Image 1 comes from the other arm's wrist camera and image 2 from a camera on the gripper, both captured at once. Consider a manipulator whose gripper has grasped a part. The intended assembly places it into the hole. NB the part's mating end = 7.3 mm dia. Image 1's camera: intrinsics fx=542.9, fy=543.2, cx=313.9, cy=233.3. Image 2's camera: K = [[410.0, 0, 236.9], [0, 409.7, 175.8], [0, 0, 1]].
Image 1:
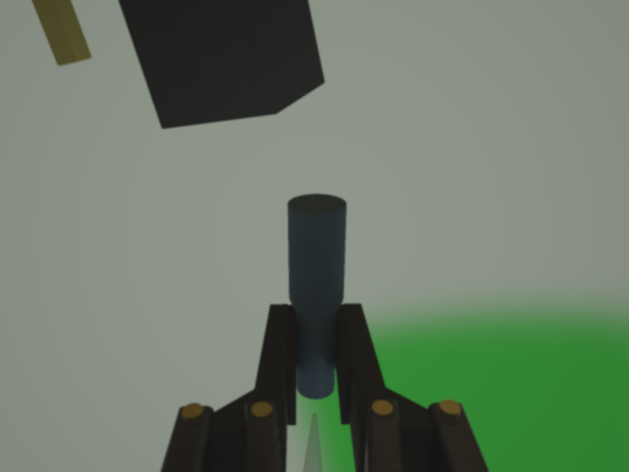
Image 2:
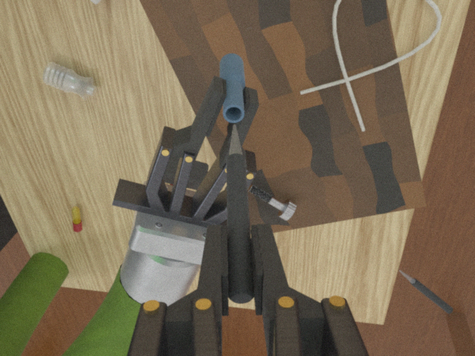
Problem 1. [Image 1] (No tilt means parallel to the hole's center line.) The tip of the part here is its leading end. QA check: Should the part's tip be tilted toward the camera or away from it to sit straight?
The tip should be tilted 4° toward the camera.
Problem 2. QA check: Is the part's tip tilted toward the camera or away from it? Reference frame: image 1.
The tip is tilted 4° away from the camera.
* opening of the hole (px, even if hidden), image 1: [315, 386]
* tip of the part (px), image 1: [314, 414]
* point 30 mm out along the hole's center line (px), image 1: [315, 458]
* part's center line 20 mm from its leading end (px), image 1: [313, 464]
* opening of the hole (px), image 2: [233, 113]
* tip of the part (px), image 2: [234, 125]
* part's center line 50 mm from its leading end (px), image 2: [237, 193]
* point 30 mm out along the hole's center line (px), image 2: [235, 146]
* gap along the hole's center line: 11 mm
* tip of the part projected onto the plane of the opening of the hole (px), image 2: [234, 114]
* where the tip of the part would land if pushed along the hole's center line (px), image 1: [315, 386]
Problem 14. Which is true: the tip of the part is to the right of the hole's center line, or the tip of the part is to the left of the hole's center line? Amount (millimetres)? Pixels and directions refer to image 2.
0 mm
